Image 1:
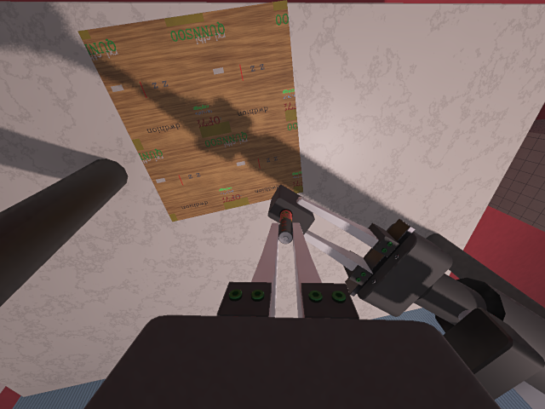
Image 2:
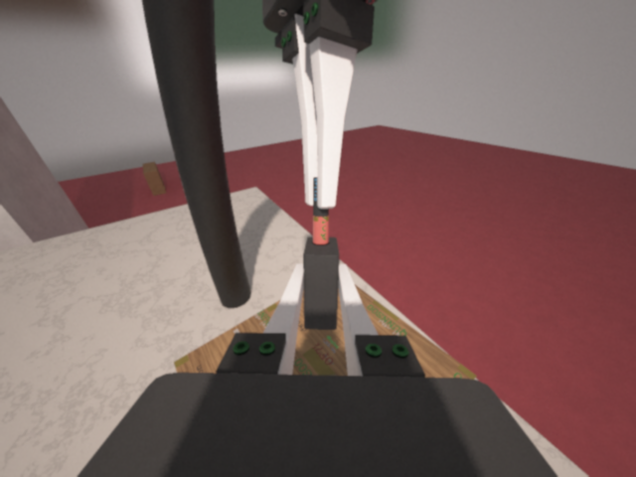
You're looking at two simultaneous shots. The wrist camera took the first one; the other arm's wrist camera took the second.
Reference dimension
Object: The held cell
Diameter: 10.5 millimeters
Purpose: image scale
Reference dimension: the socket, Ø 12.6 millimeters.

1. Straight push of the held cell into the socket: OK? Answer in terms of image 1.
Yes. It's lined up and straight, so slide it straight in.
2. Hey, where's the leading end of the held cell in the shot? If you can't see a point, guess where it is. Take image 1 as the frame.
(286, 215)
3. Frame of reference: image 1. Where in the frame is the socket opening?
(285, 215)
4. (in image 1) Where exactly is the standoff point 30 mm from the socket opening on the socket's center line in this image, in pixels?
(285, 229)
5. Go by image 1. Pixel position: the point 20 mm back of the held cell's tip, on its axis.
(285, 224)
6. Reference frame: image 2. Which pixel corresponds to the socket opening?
(320, 242)
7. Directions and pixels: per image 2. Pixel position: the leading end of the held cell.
(320, 242)
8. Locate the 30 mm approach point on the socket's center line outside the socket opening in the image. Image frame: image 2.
(321, 199)
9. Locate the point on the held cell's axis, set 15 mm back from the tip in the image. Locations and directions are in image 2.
(320, 221)
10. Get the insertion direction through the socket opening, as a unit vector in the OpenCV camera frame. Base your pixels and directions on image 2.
[-0.01, 0.96, 0.28]
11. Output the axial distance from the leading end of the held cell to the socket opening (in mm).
0.2
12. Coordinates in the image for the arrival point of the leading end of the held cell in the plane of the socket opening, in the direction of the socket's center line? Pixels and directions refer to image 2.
(320, 242)
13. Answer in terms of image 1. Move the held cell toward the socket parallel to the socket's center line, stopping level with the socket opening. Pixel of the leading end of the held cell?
(286, 215)
